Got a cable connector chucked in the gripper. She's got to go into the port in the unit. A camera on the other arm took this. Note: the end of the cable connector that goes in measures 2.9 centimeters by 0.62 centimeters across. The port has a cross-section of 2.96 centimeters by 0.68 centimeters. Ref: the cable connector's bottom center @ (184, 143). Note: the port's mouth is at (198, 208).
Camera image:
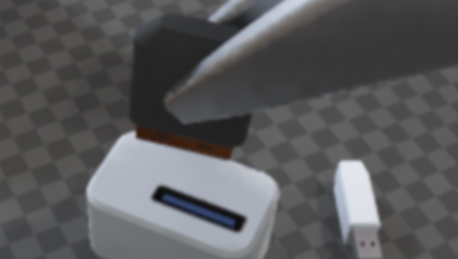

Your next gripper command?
Tilt the cable connector's rear end 4° to the left, pivoting on its bottom. Twist it 11° clockwise, as seen from its rear end. Move the cable connector 5.9 mm to the right and 10.9 mm nearer to the camera. Then guide it straight in.
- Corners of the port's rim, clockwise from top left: (159, 183), (248, 217), (239, 233), (149, 199)
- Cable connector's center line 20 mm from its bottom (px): (192, 94)
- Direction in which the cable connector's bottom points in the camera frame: [-0.08, 0.55, 0.83]
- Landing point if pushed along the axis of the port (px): (181, 179)
